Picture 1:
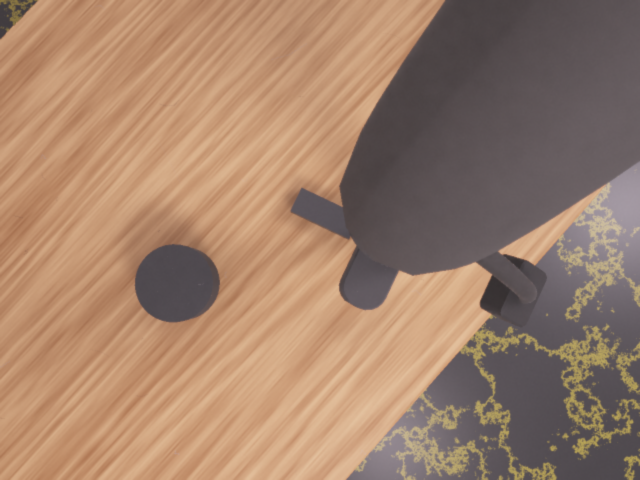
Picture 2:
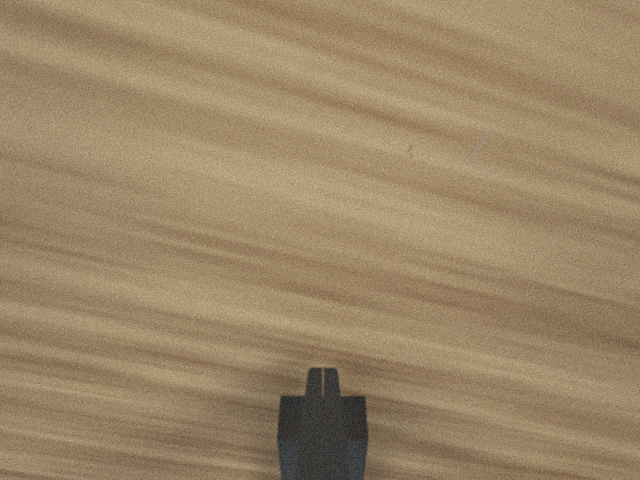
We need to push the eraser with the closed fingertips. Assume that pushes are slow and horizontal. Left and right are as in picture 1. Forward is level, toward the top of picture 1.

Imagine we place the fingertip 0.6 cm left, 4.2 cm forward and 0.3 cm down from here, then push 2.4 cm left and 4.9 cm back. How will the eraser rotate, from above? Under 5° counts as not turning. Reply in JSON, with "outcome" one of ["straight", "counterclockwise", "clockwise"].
{"outcome": "clockwise"}
